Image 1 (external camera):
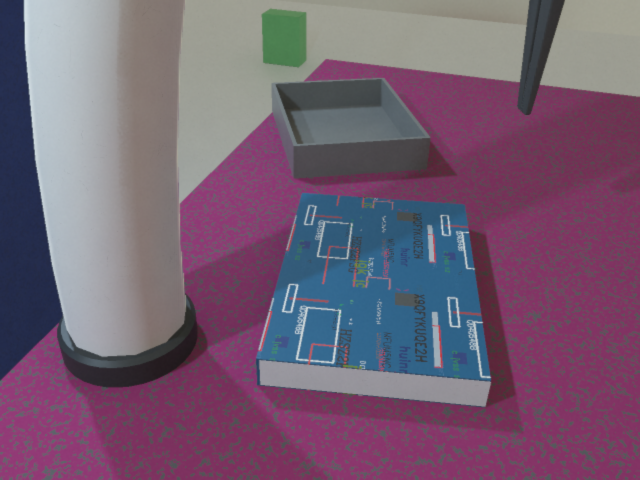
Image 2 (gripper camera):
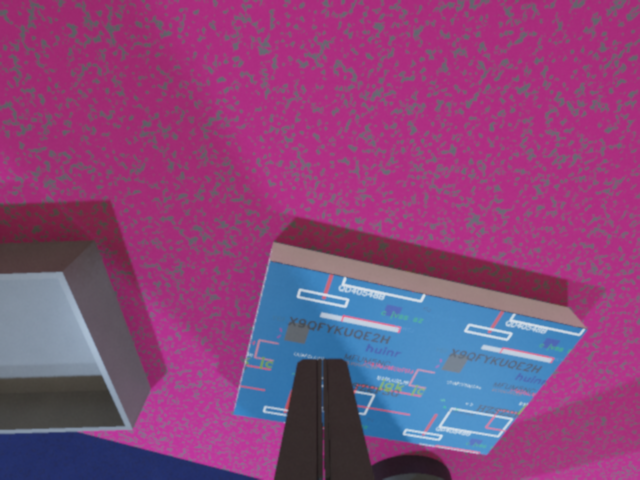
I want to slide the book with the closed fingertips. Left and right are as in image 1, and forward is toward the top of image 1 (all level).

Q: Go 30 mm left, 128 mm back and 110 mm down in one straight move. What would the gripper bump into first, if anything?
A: Nothing
